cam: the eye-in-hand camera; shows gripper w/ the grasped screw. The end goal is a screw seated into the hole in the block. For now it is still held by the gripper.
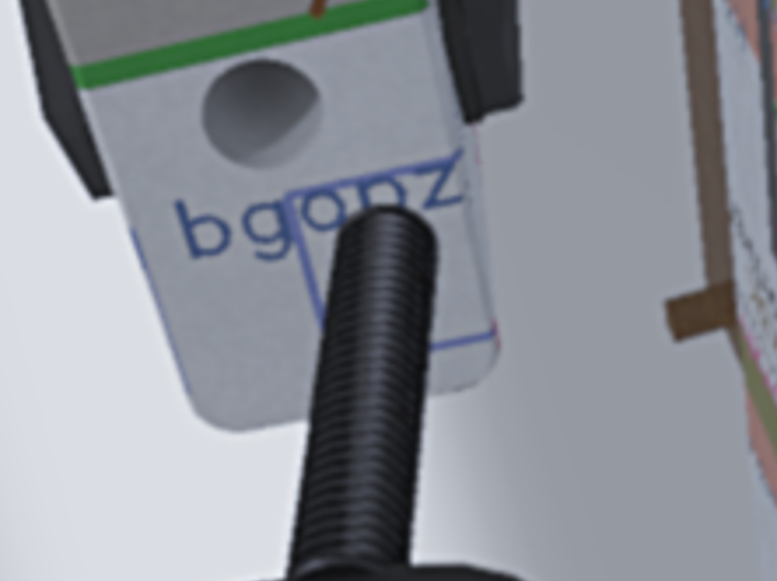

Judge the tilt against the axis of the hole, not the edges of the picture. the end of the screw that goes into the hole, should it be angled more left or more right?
left
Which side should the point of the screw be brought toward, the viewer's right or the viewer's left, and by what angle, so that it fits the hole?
The viewer's left, 6°
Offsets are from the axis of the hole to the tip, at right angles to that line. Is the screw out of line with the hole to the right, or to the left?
right
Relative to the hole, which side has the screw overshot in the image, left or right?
Right
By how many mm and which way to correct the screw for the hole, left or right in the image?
6.8 mm left
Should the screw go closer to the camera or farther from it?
Closer
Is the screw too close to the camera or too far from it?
Too far
